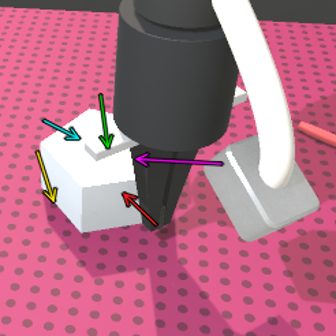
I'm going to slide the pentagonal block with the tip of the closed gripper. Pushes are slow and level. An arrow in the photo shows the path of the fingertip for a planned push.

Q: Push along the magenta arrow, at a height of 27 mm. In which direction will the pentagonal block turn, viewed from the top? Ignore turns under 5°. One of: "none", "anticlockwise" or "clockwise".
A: none
